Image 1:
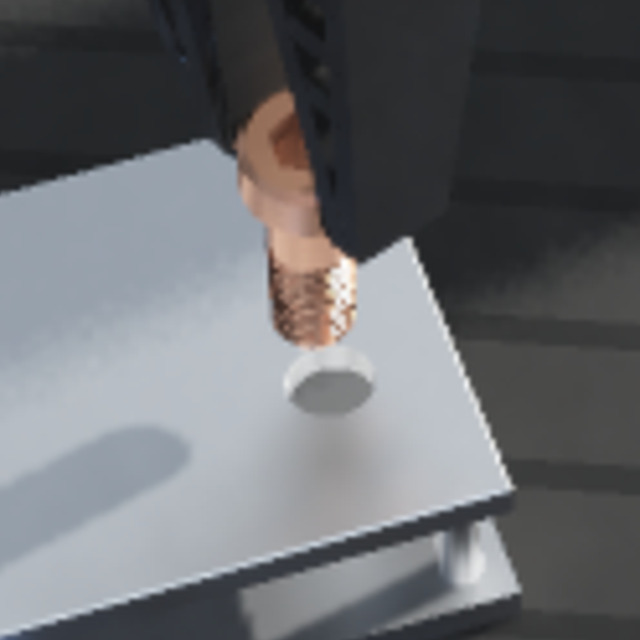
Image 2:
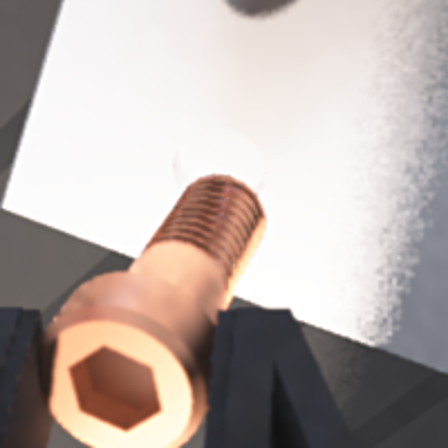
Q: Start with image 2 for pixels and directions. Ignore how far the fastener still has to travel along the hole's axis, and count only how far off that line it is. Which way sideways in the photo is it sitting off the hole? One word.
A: right
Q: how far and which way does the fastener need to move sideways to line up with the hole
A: 1.8 mm left
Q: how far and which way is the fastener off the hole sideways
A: 1.8 mm right
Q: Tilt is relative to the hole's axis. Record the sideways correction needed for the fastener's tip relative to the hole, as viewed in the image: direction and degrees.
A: Left, 8°
